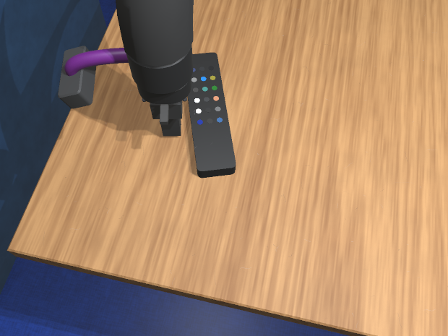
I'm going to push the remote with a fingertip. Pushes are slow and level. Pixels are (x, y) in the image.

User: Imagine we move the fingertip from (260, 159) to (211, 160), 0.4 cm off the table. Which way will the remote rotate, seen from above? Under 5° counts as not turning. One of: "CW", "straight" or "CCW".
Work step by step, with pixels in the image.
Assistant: In the image, it goes mostly left.
The center of mass is at (207, 111).
The push's line passes below the center of mass.
Pushing left, below the center of mass, turns it clockwise.
Answer: CW
